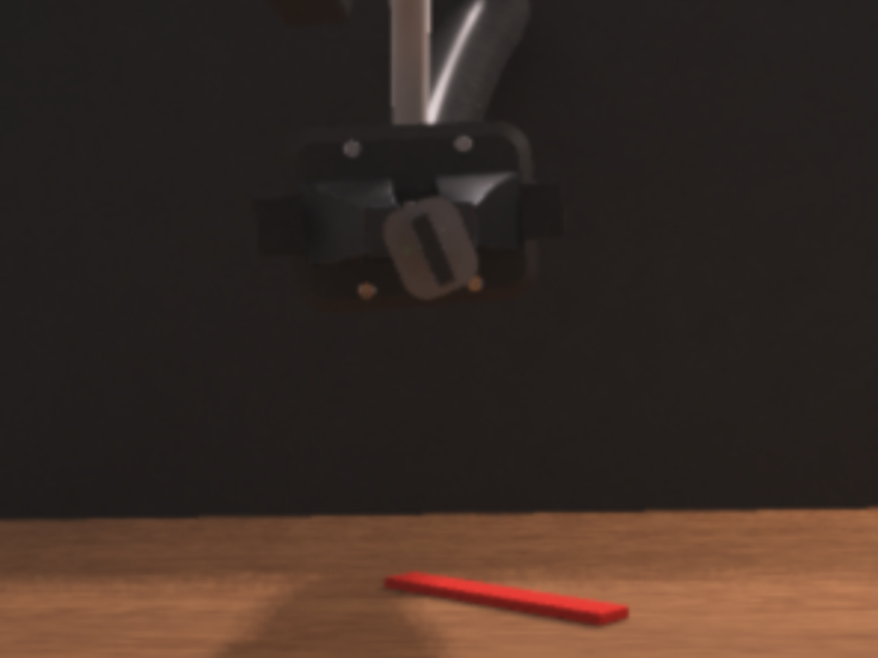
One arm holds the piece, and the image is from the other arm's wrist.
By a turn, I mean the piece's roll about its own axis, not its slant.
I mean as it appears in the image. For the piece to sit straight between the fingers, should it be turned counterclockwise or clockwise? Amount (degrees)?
18 degrees clockwise
